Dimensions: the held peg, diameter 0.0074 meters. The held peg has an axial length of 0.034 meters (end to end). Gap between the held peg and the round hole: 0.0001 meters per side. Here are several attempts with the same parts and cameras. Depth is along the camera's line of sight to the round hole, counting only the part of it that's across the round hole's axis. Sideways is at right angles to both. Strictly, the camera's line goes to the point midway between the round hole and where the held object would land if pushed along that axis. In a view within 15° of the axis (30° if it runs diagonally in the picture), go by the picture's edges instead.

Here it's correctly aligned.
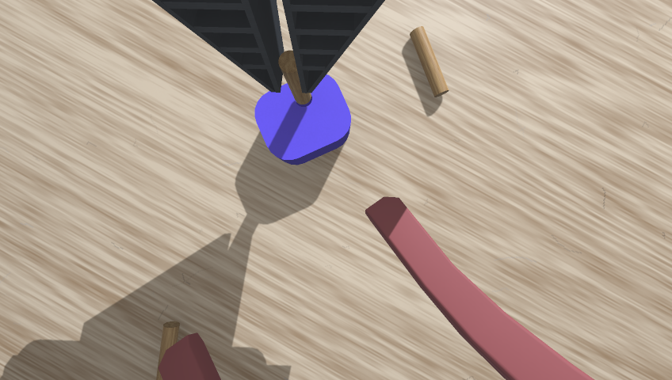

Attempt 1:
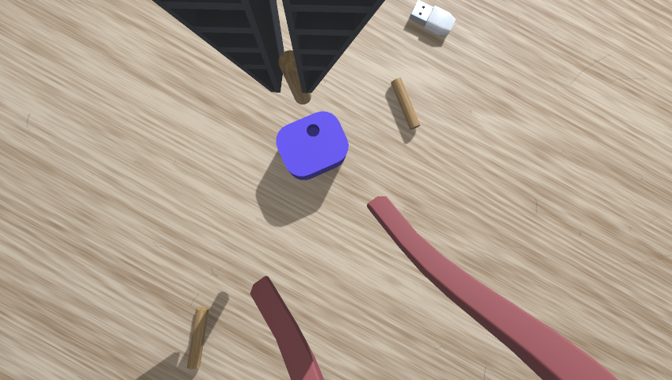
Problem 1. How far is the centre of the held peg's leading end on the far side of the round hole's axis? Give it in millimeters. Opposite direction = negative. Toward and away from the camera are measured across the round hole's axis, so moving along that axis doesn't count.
1.8

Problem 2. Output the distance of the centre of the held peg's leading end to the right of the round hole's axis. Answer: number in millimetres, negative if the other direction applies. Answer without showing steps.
-2.8

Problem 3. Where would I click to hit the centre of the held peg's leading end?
(302, 96)

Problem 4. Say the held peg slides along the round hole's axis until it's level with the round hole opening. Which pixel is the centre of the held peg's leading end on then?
(308, 128)

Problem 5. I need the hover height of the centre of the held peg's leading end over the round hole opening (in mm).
49.2

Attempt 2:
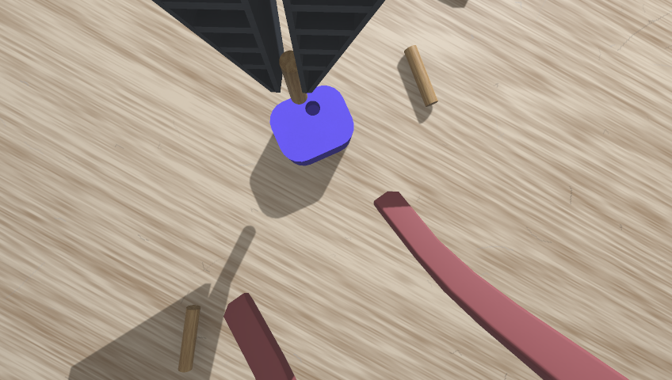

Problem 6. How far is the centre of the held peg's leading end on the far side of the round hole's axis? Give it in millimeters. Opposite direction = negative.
-0.2

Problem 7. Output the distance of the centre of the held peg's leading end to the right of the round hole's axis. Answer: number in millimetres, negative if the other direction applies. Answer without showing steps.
-4.7

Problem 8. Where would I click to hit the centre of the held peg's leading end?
(298, 96)

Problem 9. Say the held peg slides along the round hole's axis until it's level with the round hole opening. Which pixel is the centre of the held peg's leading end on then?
(303, 110)

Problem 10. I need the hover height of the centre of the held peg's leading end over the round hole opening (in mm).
23.6
